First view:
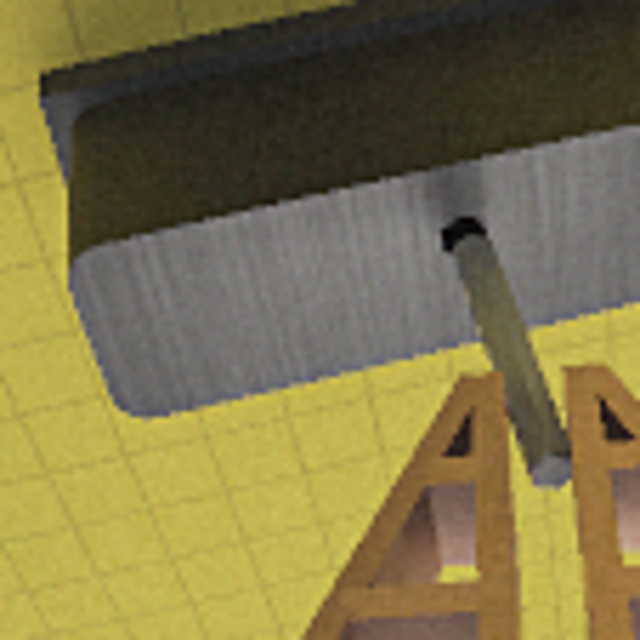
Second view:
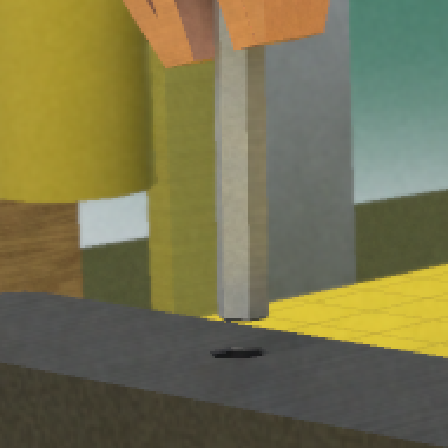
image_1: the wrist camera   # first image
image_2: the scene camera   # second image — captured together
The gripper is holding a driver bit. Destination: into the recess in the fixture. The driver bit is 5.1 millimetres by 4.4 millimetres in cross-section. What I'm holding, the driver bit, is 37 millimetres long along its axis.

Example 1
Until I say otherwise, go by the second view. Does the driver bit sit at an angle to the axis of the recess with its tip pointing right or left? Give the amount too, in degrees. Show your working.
Tip at [243, 319]
20 mm back along its center line: [240, 111]
If it were straight, that would be at [235, 113]
The difference has a component of 4.9 px right
At about 10.47 px/mm, that's 4.9 / 10.47 = 0.5 mm
Its rear end leans asin(0.5 / 20) = 1° that way, so its tip points left
Answer: Left, 1°
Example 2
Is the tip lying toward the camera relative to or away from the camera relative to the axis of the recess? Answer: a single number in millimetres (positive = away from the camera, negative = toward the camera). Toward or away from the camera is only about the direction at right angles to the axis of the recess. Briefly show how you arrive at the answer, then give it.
The second view: tip at [243, 319], recess at [238, 352]
The first view: tip at [472, 250], recess at [463, 236]
Let g be the gap along the axis, d the offset away from the second view's camera, and s the offset to the right in the second view
s ≈ 0.5 mm
In the second view it looks 3.3 mm out along the axis: 0.98 g + 0.2 d = 3.3
In the first view it looks 1.8 mm out along the axis: 0.63 g - 0.63 d - 0.45 s = 1.8
Solving: g = 3.3 mm, d = 0.1 mm
Answer: 0.1
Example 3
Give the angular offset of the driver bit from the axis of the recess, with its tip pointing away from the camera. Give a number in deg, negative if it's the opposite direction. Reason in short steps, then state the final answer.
If it were straight, the driver bit would be seen about 79° from end-on
It's seen about 83° from end-on
Its rear end leans 83 - 79 = 4° away from the camera, so its tip points toward the camera
Answer: -4
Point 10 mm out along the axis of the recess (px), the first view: [484, 290]
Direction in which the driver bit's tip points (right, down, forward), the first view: [-0.25, -0.55, 0.79]
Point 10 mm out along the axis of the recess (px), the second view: [235, 251]
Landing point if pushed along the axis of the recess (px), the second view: [244, 352]
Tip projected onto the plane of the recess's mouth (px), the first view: [465, 233]
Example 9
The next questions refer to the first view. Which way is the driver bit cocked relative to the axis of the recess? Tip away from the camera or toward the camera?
Away
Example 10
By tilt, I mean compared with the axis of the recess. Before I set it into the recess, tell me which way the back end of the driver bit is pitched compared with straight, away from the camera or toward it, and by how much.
Toward the camera by 4°
